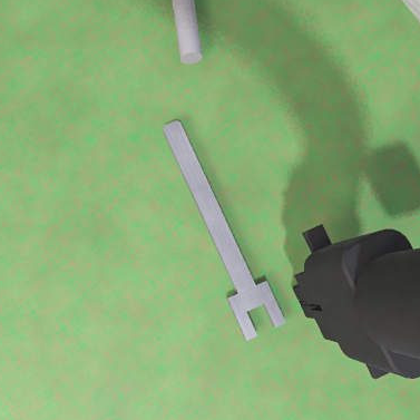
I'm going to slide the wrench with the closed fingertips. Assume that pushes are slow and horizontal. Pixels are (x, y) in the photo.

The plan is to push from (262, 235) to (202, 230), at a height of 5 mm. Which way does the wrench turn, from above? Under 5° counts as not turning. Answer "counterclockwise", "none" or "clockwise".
none
